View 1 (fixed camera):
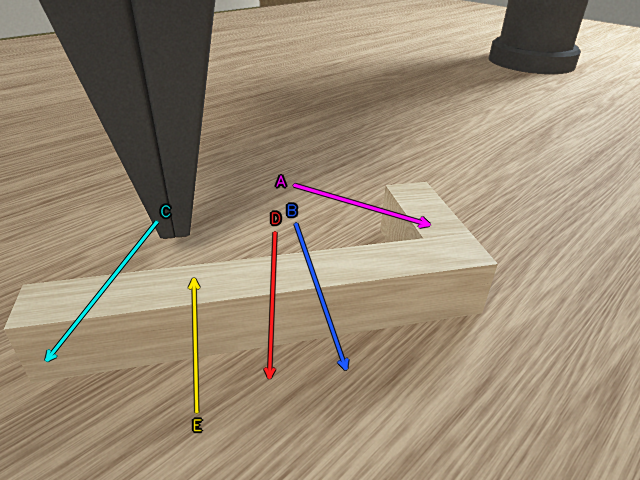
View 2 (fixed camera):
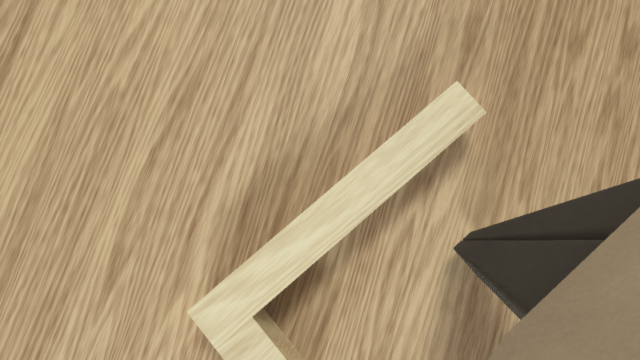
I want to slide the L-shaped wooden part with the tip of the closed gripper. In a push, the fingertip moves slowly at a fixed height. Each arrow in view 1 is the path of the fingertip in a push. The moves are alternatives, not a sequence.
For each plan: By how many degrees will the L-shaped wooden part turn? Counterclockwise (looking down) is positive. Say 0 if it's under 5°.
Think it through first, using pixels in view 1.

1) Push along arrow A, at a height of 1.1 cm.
Center of mass: (310, 283)
Path: (294, 185) to (428, 224)
Looking along the push, its line passes 6.6 cm left of the center of mass.
Pushing on the left turns it clockwise.
Answer: -19

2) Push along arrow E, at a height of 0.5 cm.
Center of mass: (310, 283)
Path: (196, 411) to (193, 279)
Looking along the push, its line passes 4.4 cm left of the center of mass.
Pushing on the left turns it clockwise.
Answer: -28
